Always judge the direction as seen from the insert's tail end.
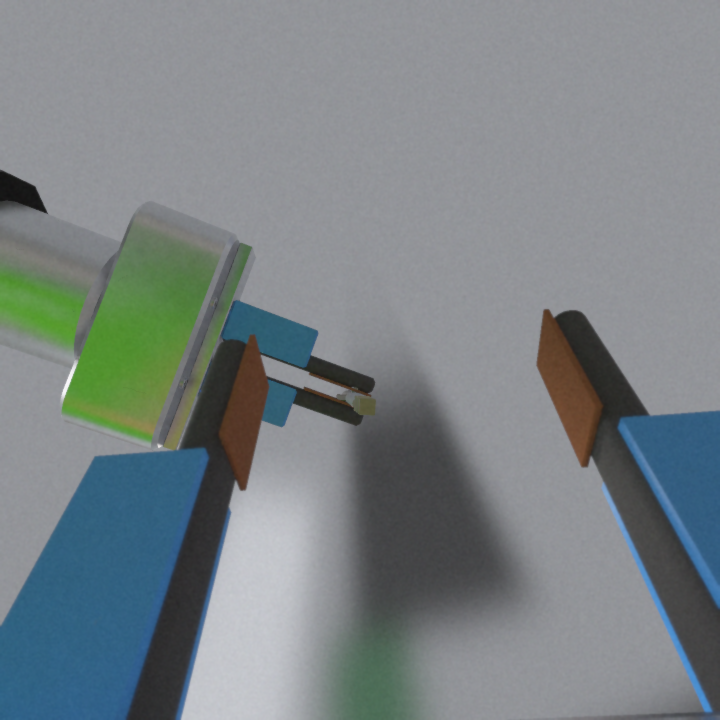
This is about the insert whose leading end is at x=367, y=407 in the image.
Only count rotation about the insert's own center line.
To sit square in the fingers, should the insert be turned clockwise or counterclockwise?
Counterclockwise
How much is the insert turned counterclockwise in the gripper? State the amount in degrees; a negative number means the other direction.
-16.2
